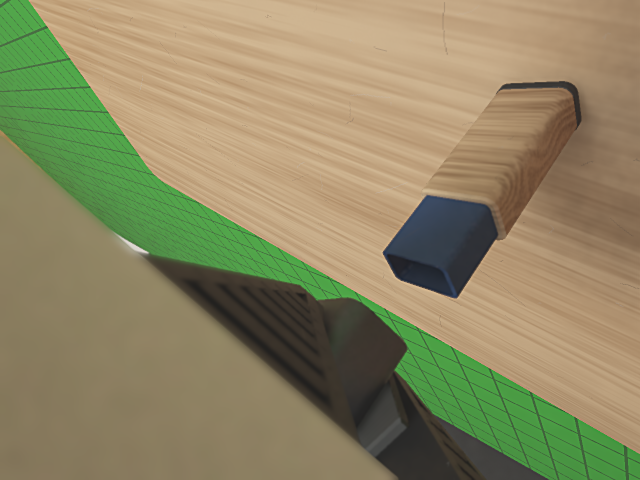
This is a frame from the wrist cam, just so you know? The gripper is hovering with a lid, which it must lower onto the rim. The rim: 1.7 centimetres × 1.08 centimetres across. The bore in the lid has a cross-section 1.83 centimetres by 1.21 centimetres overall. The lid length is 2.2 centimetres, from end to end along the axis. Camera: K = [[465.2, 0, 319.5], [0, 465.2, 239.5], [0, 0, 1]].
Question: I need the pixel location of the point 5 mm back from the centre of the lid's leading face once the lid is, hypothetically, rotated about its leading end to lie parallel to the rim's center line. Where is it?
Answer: (346, 341)
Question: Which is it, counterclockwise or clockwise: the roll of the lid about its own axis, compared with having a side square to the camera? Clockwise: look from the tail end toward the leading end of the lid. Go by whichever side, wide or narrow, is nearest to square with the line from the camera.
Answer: Clockwise
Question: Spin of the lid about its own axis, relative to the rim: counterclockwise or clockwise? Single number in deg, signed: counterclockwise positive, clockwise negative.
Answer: 29
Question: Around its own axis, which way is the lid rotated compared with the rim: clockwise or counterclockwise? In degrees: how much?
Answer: 29 degrees counterclockwise
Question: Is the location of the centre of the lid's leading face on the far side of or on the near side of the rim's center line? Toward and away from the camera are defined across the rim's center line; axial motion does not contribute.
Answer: Far side
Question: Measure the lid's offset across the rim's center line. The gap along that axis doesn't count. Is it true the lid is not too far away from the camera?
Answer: No
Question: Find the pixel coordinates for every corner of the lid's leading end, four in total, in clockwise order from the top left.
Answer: (312, 299), (356, 295), (416, 352), (362, 345)
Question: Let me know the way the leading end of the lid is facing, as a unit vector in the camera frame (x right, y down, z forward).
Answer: [0.59, -0.72, 0.36]
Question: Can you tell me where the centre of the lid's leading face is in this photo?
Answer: (359, 323)
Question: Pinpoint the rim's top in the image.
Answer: (418, 274)
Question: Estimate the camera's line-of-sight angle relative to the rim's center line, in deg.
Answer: 65
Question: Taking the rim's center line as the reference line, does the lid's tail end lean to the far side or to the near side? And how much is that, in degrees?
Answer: 0 degrees
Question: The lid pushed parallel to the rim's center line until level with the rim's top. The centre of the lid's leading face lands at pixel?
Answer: (400, 268)
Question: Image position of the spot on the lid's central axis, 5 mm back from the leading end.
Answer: (346, 342)
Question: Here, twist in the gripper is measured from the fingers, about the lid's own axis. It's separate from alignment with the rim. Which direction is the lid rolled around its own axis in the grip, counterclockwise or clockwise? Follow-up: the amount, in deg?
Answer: 3 degrees clockwise
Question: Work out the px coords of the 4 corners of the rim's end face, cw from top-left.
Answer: (380, 249), (445, 268), (459, 300), (396, 279)
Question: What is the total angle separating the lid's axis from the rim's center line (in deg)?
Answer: 1
